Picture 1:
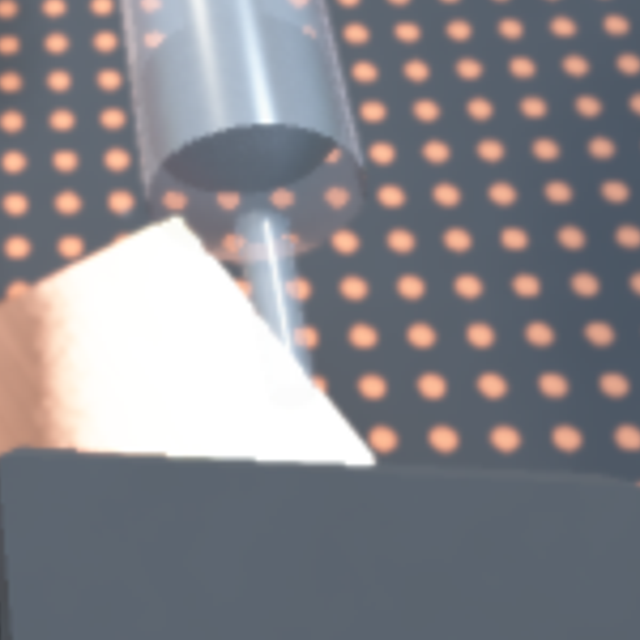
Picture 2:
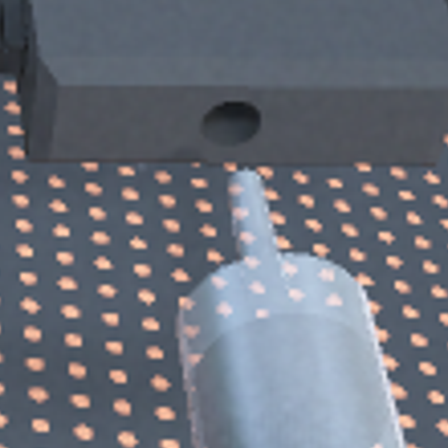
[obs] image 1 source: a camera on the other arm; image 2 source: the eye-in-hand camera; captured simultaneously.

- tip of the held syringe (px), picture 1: (292, 397)
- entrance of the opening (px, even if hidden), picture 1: (316, 499)
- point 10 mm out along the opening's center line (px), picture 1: (287, 367)
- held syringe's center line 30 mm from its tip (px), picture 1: (233, 75)
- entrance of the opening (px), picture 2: (231, 124)
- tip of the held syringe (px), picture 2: (244, 182)
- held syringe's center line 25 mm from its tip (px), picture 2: (285, 384)
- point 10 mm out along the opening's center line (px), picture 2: (249, 193)
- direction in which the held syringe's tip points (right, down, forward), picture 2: [0.04, -0.69, 0.73]
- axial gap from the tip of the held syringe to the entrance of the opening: 8 mm
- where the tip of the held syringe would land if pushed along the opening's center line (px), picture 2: (230, 128)
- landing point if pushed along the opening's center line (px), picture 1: (314, 503)
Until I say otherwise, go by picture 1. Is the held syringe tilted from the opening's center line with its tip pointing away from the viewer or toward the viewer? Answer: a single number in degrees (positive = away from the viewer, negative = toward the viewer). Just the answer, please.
-1
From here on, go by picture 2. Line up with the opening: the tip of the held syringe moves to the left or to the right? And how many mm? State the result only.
0 mm
